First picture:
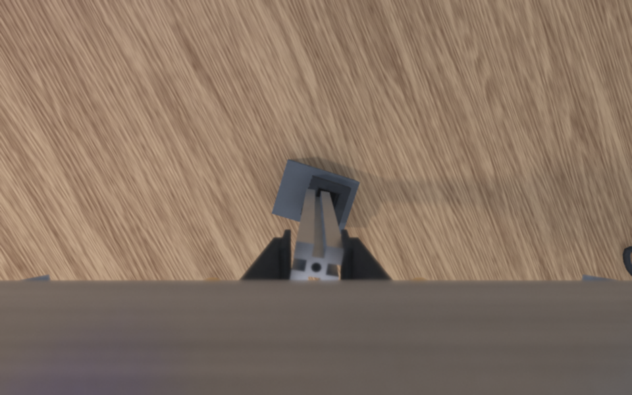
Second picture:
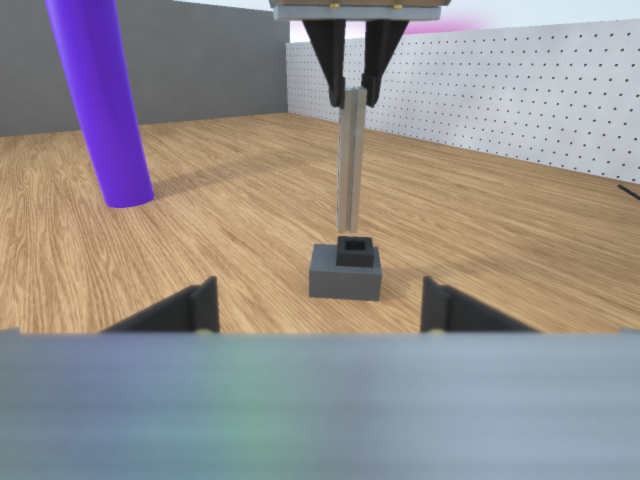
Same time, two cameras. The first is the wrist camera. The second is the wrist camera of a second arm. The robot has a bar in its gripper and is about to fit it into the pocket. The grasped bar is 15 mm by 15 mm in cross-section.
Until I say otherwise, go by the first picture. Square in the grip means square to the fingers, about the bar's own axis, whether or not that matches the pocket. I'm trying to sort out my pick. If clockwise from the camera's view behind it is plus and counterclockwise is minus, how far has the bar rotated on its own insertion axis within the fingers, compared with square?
9°

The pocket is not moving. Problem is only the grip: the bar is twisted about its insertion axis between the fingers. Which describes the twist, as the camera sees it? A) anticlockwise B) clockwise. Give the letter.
B

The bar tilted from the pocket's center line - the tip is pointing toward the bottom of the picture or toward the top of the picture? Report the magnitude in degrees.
3 degrees up

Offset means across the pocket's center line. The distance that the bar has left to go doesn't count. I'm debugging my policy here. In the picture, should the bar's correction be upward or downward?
Downward

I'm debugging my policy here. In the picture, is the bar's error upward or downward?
Upward

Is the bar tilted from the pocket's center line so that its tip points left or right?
Right

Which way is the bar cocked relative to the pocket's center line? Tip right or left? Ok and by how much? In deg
2 degrees right

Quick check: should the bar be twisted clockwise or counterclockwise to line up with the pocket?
clockwise
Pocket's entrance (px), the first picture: (325, 201)
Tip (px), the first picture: (316, 201)
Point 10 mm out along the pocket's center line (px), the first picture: (326, 203)
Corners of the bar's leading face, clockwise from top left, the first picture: (306, 188), (329, 192), (325, 214), (303, 210)
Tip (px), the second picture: (346, 228)
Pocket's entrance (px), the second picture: (355, 244)
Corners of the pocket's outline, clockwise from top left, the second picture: (345, 239), (364, 240), (365, 250), (345, 249)
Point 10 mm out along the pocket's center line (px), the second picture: (355, 233)
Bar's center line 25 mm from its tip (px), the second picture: (347, 199)
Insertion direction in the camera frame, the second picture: [-0.01, 0.88, 0.48]
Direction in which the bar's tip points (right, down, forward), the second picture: [0.00, 0.85, 0.53]
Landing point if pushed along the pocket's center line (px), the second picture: (345, 244)
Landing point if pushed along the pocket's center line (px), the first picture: (315, 198)

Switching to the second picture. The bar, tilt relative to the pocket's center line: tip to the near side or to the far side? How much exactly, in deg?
3 degrees to the far side

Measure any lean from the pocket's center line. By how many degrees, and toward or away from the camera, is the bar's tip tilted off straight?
3 degrees, away from the camera.
